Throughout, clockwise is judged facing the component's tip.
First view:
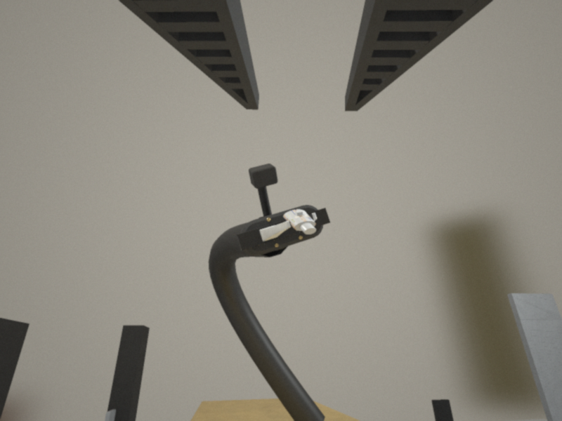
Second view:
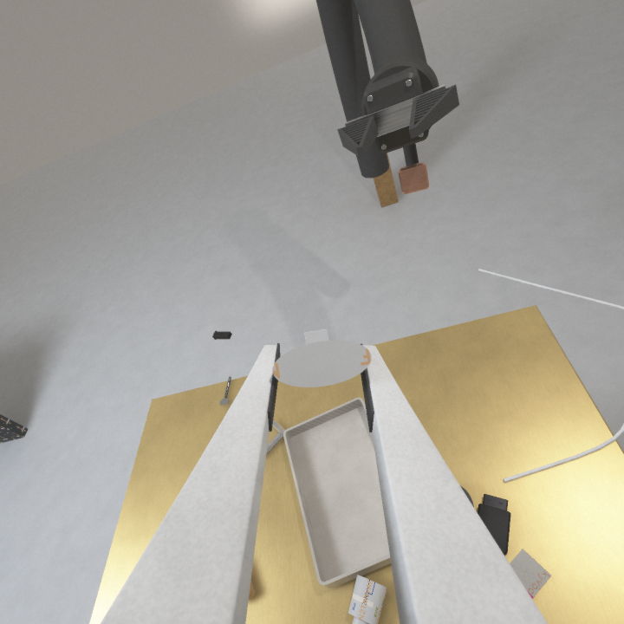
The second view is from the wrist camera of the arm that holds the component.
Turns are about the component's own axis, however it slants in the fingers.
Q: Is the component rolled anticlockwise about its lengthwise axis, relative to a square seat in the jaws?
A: no
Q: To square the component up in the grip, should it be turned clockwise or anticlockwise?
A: anticlockwise
